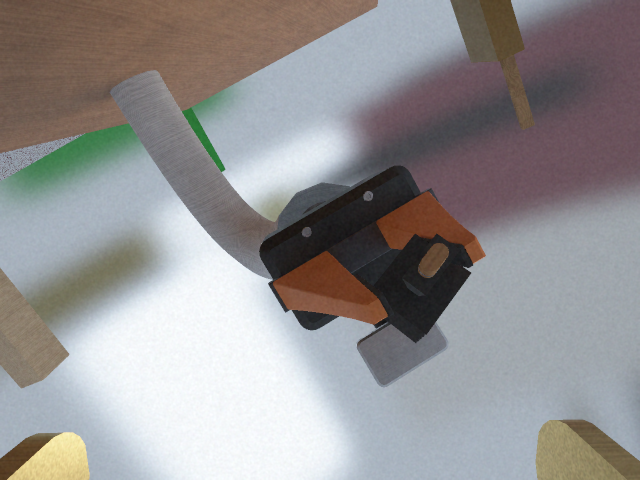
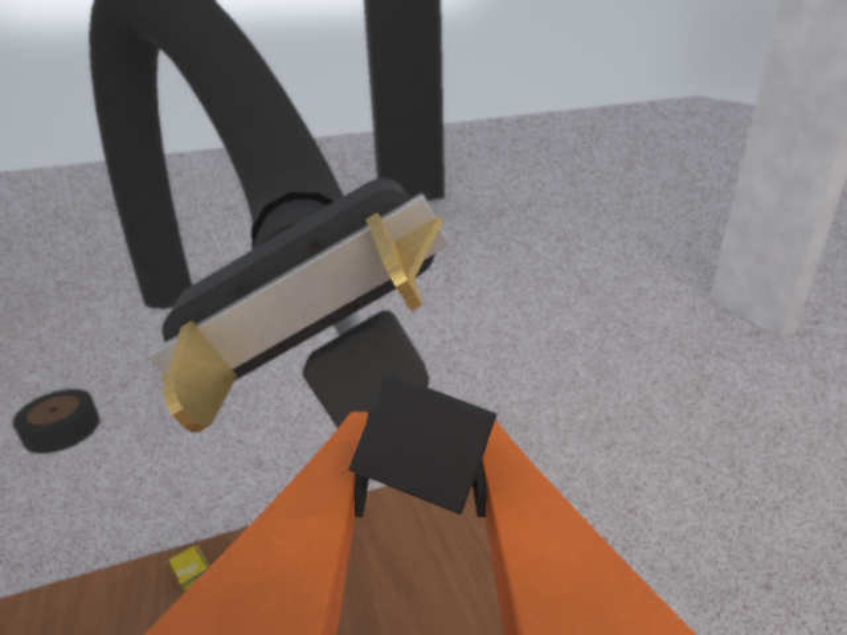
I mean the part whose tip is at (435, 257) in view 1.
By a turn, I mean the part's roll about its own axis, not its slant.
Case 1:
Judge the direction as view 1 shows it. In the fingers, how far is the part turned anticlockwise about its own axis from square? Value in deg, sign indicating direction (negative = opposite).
20.7
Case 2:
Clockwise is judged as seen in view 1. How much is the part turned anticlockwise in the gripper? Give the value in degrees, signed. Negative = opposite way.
20.7
